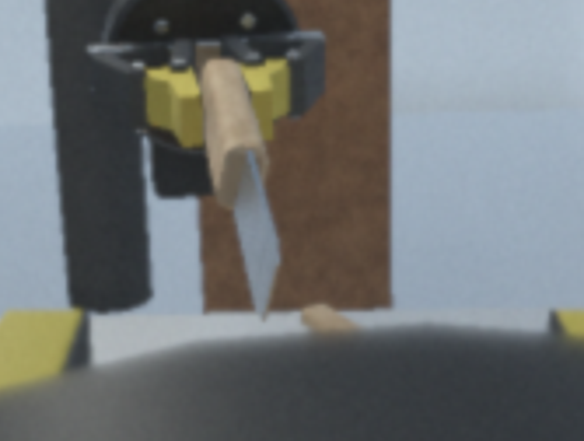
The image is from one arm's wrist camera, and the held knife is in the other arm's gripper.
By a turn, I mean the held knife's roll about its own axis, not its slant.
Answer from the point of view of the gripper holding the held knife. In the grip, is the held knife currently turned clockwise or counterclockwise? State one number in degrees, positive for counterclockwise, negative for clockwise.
+13
